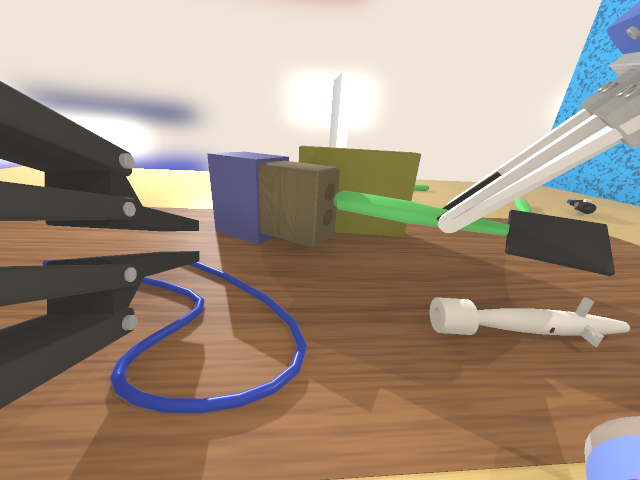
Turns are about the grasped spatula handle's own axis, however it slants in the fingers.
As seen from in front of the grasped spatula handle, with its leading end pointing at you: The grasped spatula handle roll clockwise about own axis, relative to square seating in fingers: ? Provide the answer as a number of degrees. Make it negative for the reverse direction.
21
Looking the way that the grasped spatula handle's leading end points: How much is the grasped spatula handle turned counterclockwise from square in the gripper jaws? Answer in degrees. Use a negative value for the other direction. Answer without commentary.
21
